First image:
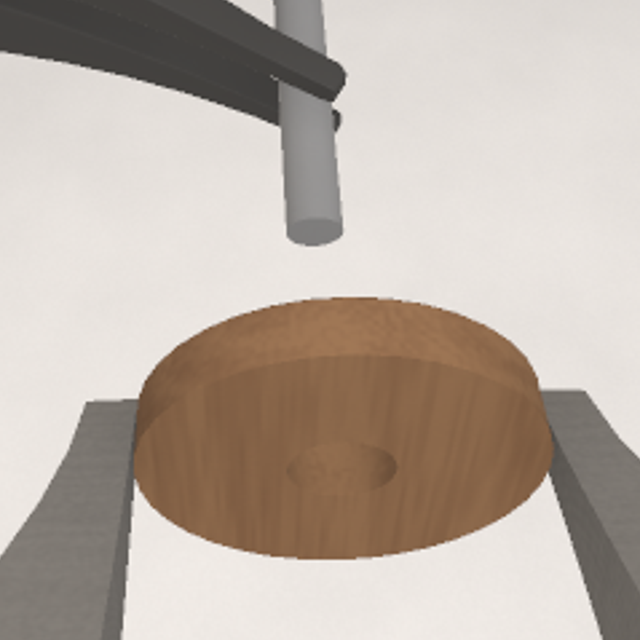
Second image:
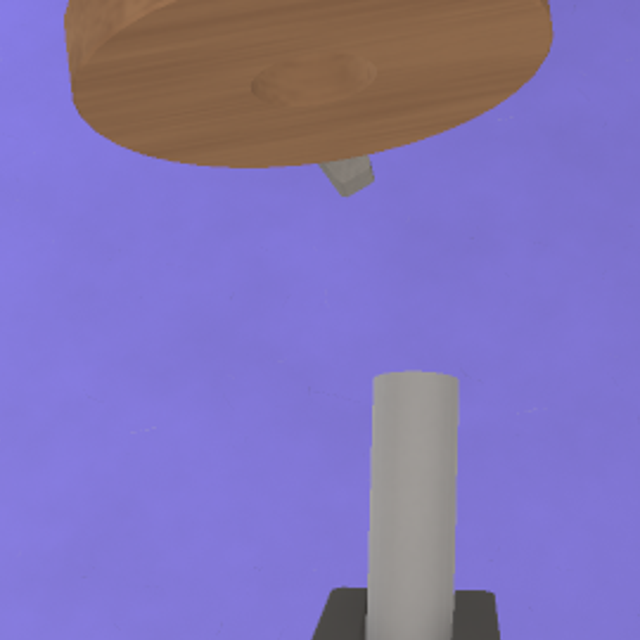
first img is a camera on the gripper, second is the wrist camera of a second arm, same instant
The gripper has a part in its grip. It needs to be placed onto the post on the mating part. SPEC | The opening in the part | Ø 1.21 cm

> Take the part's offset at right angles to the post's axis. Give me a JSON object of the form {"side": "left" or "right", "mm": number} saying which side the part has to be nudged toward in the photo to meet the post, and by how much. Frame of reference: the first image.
{"side": "left", "mm": 1.1}
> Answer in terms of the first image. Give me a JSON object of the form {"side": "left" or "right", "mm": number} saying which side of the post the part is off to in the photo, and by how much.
{"side": "right", "mm": 1.1}
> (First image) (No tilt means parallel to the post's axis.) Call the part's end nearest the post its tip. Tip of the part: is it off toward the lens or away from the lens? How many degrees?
Away from the lens, 9°
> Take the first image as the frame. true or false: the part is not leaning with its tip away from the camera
false
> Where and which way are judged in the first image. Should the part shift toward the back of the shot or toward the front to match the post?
Toward the back
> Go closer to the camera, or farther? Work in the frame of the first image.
Farther.
